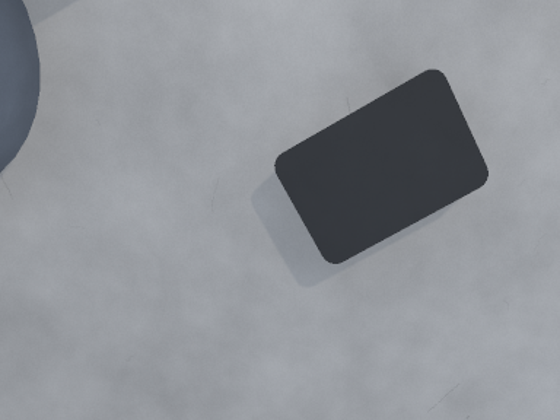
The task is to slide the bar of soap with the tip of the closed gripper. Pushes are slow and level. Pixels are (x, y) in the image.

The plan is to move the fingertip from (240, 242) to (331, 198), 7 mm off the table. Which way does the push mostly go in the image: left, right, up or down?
right

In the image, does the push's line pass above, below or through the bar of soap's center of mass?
Through it

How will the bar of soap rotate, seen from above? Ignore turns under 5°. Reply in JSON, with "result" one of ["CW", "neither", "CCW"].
{"result": "neither"}
